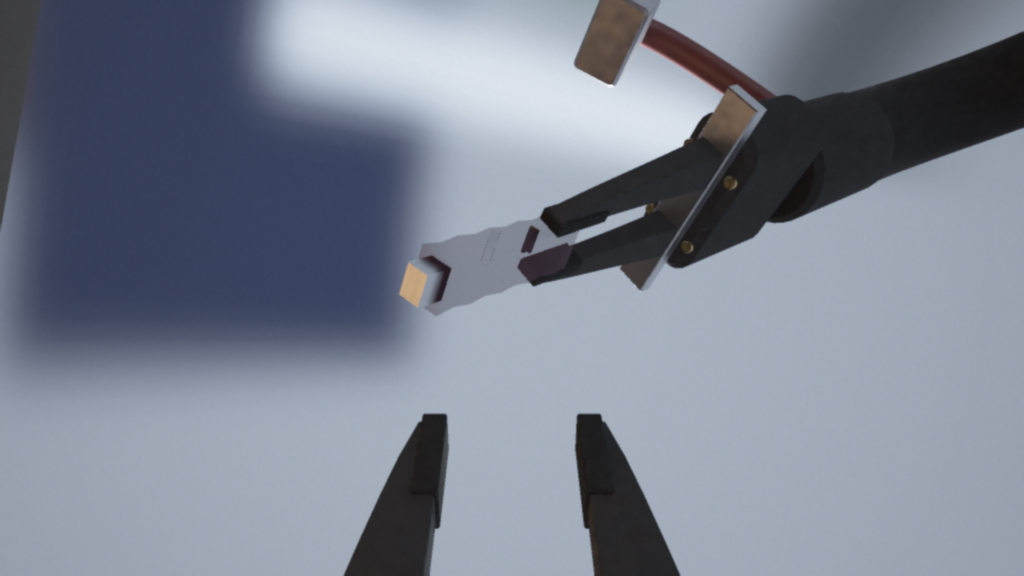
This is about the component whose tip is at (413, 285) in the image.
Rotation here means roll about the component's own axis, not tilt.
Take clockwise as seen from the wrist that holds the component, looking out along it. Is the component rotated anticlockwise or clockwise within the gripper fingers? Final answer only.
clockwise

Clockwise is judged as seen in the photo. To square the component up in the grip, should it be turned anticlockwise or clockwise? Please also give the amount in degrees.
clockwise, 12°

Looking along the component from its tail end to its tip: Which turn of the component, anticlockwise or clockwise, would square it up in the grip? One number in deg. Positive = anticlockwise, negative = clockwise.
12
